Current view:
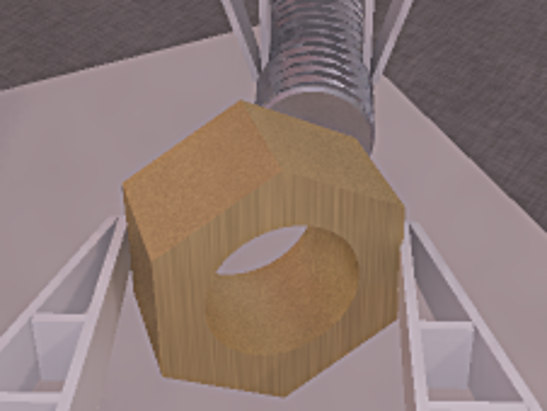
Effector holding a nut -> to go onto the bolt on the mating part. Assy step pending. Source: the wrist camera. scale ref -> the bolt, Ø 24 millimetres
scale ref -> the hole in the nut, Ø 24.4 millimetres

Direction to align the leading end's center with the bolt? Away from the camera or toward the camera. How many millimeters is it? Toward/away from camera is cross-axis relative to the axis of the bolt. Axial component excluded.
4.3 mm away
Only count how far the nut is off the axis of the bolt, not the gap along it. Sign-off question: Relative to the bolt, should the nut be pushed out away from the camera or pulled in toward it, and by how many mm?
Out away from the camera, 4.3 mm
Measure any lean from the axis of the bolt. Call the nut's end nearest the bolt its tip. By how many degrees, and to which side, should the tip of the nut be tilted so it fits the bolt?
21° to the right
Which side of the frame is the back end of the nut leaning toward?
Right
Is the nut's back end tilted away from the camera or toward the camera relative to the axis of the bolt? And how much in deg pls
2° toward
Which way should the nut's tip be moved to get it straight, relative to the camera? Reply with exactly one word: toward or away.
toward
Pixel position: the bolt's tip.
[313, 140]
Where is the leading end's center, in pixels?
[243, 214]
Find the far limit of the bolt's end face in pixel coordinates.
[309, 187]
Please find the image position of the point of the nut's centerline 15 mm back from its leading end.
[272, 270]
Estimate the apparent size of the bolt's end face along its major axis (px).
115
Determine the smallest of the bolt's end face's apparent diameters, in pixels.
95
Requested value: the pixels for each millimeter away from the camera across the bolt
4.4
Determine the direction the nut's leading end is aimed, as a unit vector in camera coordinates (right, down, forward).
[-0.34, -0.52, 0.78]
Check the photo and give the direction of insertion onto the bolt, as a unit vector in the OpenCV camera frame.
[0.02, -0.56, 0.83]
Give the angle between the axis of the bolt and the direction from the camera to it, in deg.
34
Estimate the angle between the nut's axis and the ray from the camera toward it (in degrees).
40
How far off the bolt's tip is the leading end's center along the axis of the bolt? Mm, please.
29.7 mm
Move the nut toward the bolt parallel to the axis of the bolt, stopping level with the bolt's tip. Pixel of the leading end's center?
[254, 117]
